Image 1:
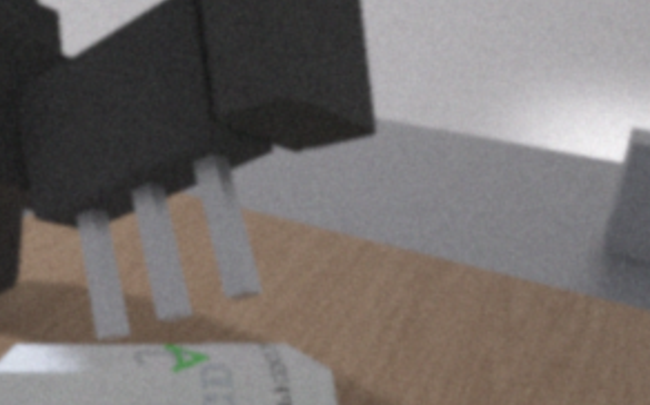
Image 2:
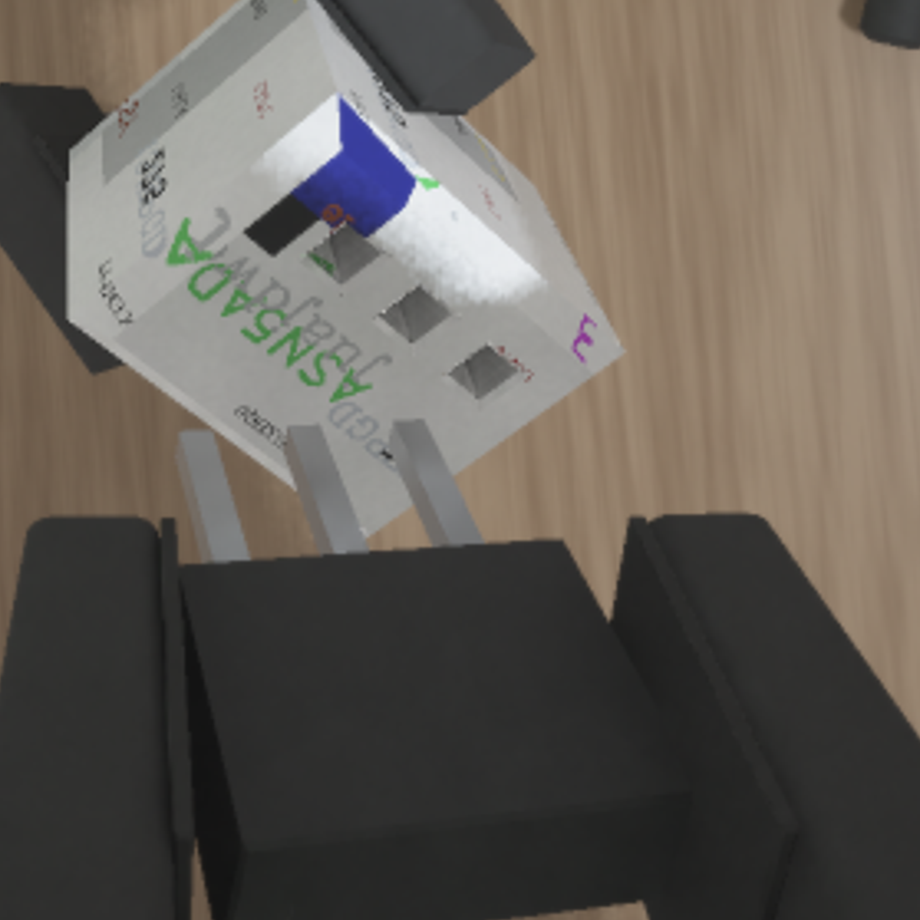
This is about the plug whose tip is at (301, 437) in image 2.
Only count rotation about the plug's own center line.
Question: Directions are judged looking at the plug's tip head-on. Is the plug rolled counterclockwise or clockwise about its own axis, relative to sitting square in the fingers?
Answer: counterclockwise
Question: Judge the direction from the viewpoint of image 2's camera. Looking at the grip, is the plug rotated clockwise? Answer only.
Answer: yes
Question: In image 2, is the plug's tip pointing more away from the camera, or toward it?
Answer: away
